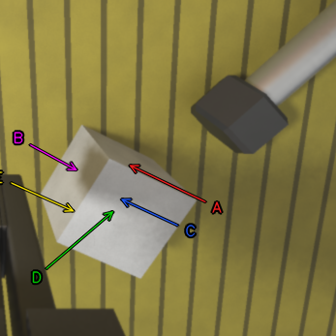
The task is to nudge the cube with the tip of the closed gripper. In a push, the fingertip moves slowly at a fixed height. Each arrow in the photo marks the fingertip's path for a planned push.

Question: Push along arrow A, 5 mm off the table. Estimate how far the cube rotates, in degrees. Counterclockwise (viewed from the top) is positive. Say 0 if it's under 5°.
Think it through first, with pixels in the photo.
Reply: The push goes from [205, 201] to [130, 165].
In the photo, it goes mostly left.
The center of mass is at [109, 196]. Projected to the push's height, it's at [98, 179].
The push's line passes above the center of mass.
Pushing left, above the center of mass, turns it counterclockwise.
Answer: 30
